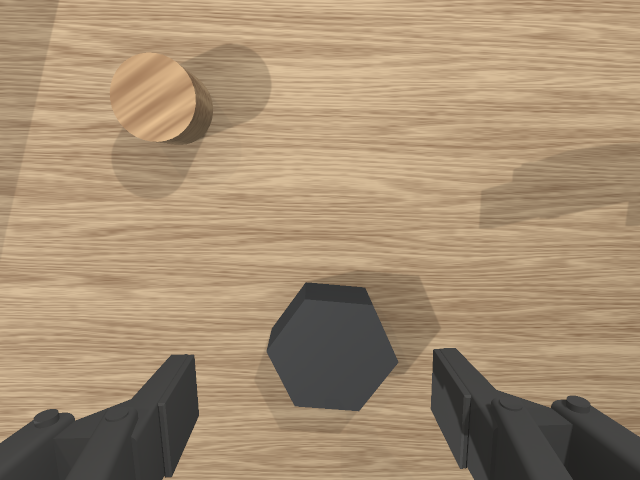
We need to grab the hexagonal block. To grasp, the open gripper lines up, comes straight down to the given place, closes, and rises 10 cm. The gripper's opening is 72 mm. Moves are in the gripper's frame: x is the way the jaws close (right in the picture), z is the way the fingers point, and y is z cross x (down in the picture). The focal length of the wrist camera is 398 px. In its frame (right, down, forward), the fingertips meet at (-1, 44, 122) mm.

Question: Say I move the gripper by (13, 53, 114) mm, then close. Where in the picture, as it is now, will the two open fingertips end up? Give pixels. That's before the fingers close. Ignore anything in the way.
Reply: (276, 362) and (393, 359)

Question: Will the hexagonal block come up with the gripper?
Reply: No
